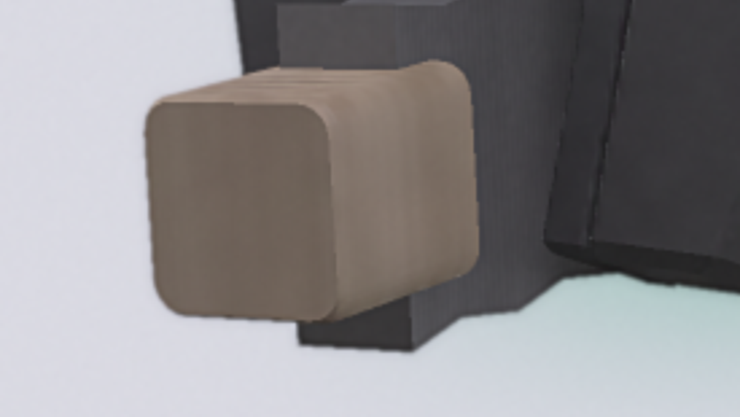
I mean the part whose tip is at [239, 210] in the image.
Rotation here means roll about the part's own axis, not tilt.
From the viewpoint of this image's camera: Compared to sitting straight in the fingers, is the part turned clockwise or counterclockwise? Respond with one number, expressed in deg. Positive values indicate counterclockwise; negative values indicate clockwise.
5

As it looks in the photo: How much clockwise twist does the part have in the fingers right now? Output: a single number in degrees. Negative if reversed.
-5

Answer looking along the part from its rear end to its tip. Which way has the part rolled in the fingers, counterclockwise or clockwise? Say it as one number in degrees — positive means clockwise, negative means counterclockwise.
5

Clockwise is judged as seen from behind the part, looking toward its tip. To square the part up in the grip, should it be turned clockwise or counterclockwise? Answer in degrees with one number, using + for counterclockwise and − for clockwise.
5
